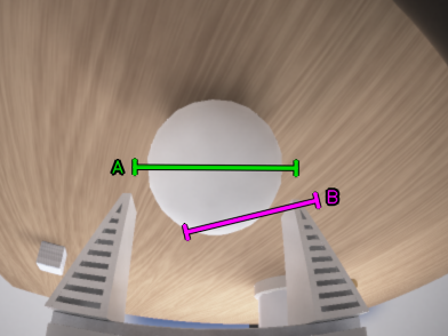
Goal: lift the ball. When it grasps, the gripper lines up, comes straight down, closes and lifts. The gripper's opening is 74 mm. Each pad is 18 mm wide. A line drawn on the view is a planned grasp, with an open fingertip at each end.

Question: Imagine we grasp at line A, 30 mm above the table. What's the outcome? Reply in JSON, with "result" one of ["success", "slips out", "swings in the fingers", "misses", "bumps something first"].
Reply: {"result": "success"}
